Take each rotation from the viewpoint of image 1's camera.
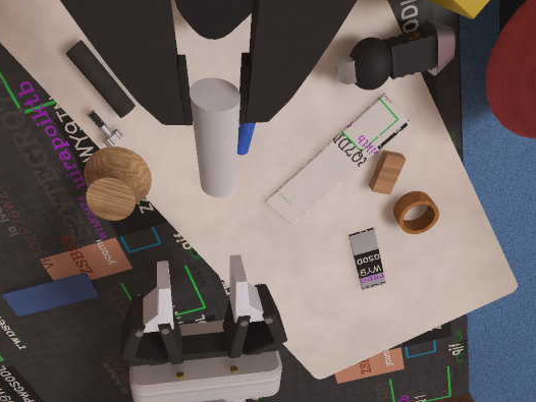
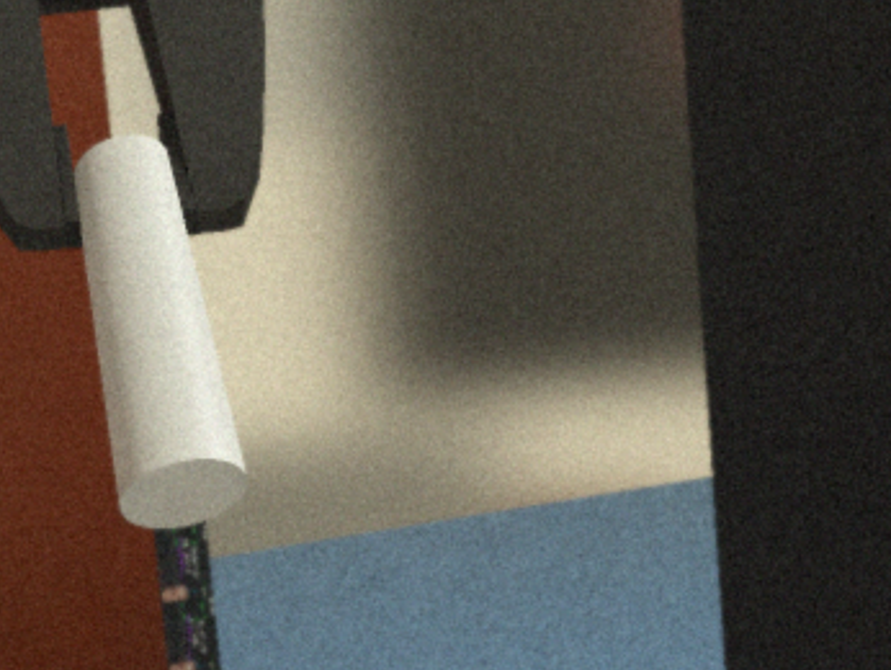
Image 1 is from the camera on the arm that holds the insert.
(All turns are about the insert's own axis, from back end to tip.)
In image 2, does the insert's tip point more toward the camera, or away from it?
toward
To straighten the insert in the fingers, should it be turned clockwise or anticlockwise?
anticlockwise
